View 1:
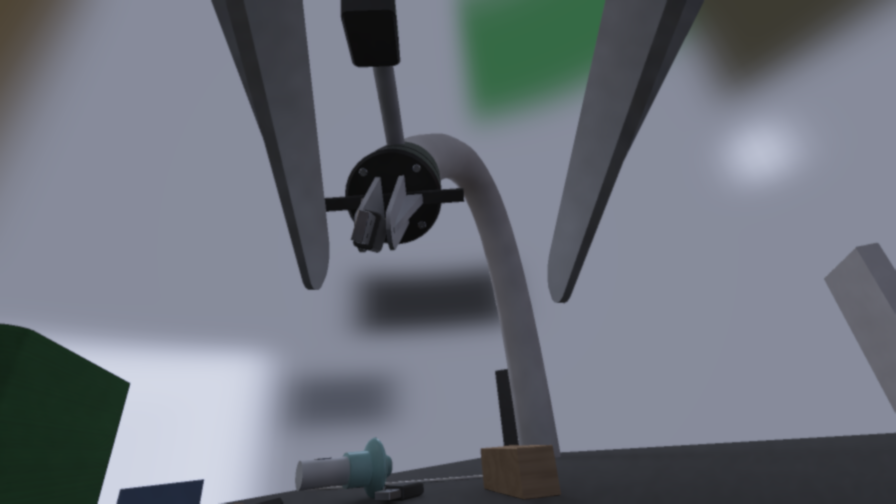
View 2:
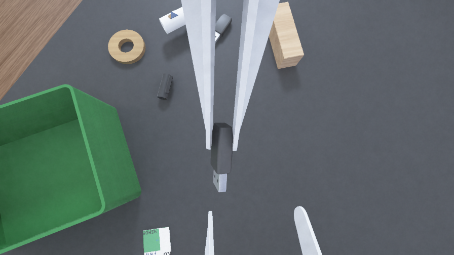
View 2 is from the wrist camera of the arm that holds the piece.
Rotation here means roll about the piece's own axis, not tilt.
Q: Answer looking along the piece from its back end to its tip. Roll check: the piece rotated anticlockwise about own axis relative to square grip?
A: yes
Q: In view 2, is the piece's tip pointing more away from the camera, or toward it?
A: away
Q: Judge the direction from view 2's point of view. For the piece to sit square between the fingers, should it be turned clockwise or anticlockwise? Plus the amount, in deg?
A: clockwise, 19°
